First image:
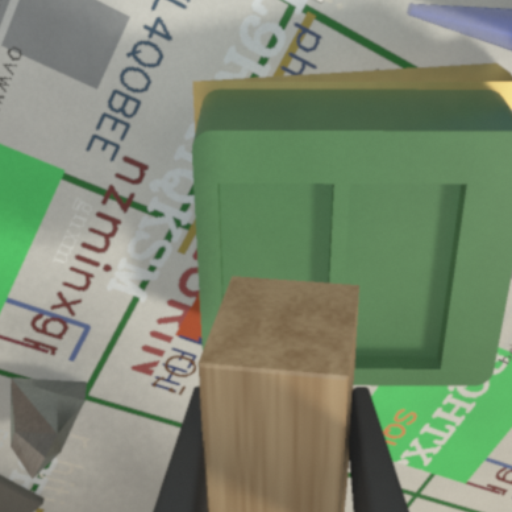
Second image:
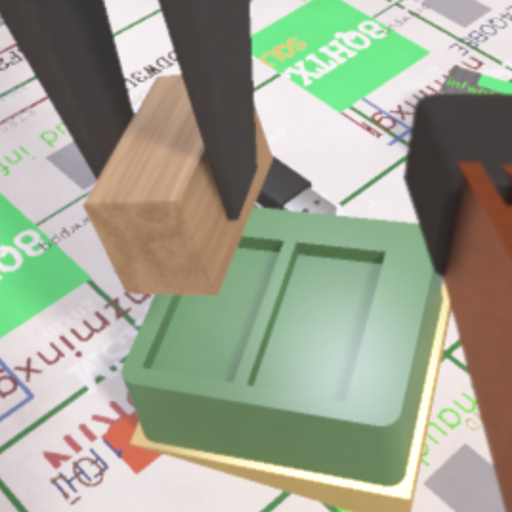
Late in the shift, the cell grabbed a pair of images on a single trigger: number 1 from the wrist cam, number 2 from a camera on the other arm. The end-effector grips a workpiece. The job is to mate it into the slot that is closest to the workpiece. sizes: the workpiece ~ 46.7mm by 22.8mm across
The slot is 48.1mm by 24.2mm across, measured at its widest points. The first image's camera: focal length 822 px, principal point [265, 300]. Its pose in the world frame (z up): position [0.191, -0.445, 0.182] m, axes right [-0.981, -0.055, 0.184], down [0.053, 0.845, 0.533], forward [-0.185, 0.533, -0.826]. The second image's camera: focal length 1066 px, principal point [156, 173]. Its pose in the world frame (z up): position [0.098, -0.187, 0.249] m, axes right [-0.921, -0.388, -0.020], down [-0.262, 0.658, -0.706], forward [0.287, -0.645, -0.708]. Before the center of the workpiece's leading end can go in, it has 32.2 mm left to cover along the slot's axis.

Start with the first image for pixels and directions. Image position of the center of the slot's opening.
[275, 282]
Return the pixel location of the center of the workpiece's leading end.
[293, 385]
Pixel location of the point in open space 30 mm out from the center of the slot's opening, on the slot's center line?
[275, 364]
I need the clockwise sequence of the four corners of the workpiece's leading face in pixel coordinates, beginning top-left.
[235, 277], [356, 286], [345, 479], [240, 468]
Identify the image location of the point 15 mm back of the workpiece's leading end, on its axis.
[283, 435]
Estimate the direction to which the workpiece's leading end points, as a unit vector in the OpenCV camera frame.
[0.16, -0.51, 0.85]
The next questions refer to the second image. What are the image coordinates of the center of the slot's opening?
[215, 301]
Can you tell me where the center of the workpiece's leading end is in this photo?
[203, 224]
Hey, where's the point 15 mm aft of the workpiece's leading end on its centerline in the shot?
[183, 176]
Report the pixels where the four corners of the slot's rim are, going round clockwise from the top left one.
[200, 231], [284, 240], [233, 382], [141, 367]
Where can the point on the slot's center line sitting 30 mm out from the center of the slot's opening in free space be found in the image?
[195, 220]
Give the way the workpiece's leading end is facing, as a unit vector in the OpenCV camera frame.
[0.32, 0.76, 0.56]
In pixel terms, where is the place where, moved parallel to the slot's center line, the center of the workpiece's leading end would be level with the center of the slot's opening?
[225, 312]
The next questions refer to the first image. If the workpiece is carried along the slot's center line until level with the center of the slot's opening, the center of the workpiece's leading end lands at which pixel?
[291, 295]
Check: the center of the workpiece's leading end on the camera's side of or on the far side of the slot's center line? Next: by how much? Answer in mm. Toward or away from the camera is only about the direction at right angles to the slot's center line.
3.3 mm to the far side
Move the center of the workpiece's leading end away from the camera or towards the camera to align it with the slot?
Towards
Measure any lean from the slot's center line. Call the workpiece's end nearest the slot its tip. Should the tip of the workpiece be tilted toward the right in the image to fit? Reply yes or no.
no
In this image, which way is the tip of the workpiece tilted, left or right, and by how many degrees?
Right, 8.3 degrees
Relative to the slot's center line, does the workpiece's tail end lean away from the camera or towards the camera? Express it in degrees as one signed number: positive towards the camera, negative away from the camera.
+1.9
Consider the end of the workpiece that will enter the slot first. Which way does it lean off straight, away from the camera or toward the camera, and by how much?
Away from the camera, 1.9°
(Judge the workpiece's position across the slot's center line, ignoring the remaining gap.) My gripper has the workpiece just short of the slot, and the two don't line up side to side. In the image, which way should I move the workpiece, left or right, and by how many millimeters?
Left, 3.6 mm
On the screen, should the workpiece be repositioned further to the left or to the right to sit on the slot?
It should be repositioned further to the left.
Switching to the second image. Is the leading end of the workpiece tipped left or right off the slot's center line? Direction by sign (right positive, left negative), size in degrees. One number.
+6.5
